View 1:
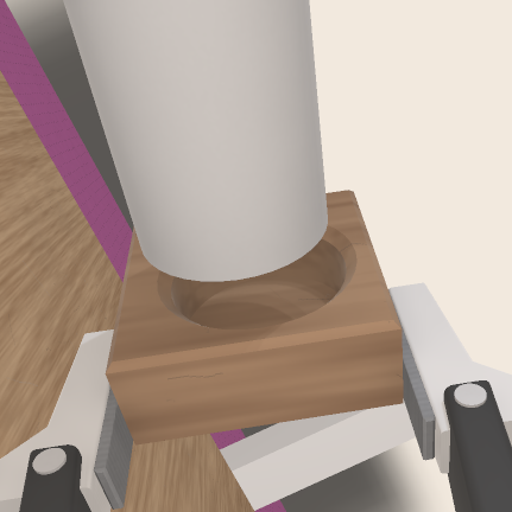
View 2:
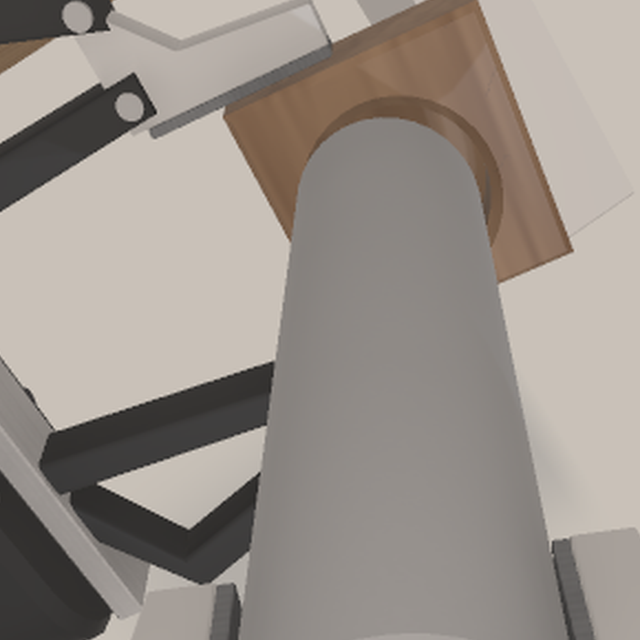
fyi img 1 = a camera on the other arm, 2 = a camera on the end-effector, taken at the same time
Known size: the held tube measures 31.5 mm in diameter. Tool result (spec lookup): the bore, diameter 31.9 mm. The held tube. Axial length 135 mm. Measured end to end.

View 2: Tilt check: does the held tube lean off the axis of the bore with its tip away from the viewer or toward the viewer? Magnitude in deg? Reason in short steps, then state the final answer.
Tip at (390, 212)
50 mm back along its center line: (394, 342)
If it were straight, that would be at (400, 336)
The difference has a component of 6.1 px away from the viewer
At about 6.73 px/mm, that's 6.1 / 6.73 = 0.9 mm
Its tail end leans asin(0.9 / 50) = 1° that way, so its tip points toward the viewer
Answer: Toward, 1°
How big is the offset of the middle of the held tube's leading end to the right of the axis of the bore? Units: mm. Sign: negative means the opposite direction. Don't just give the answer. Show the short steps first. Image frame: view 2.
Tip at (390, 212), bore at (403, 201)
Gap along the axis ≈ 9.7 mm
Pushed straight in, it lands at (388, 194)
Its miss has a component of 14.3 px to the left
Scale that way ≈ 5.64 px/mm
Offset = 14.3 / 5.64 = 2.5 mm
Answer: -2.5
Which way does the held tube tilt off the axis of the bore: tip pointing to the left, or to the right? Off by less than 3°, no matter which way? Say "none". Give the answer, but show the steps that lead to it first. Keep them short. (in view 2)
Tip at (390, 212)
50 mm back along its center line: (394, 342)
If it were straight, that would be at (400, 336)
The difference has a component of 6.4 px to the left
At about 7.21 px/mm, that's 6.4 / 7.21 = 0.9 mm
Its tail end leans asin(0.9 / 50) = 1° that way, so its tip points to the right
Answer: none
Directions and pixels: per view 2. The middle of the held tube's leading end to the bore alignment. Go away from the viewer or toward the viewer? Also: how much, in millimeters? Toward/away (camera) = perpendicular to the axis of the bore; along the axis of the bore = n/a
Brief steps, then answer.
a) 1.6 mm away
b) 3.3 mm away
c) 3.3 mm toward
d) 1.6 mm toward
View 2: tip at (390, 212), bore at (403, 201)
View 1: tip at (234, 225), bore at (256, 266)
Let g be the gap along the axis, d the offset away from view 2's camera, and s the offset to the right in view 2
s ≈ -2.5 mm
In view 2 it looks 1.6 mm out along the axis: 0.32 g + 0.95 d + 0.02 s = 1.6
In view 1 it looks 7.3 mm out along the axis: 0.84 g - 0.21 d + 0.5 s = 7.3
Solving: g = 9.8 mm, d = -1.6 mm
Answer: a
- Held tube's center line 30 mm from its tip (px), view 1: (197, 36)
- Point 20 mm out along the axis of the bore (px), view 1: (236, 161)
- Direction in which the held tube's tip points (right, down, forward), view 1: [0.08, 0.74, 0.67]
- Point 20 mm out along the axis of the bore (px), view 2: (408, 242)
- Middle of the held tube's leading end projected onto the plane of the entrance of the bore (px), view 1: (244, 274)
